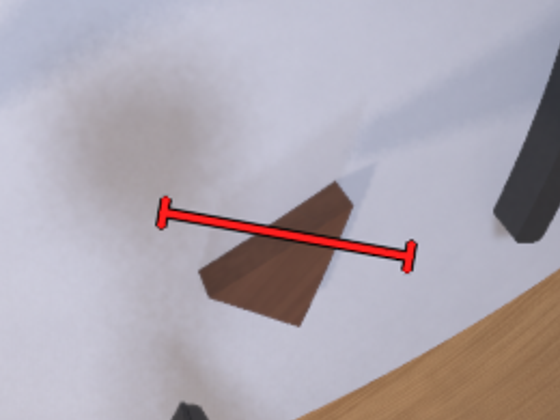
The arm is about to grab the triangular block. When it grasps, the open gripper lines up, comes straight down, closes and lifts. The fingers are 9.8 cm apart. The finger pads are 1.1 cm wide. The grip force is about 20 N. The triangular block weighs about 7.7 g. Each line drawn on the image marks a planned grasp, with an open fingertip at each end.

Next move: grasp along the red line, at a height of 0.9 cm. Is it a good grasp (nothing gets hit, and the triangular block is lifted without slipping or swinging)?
Yes
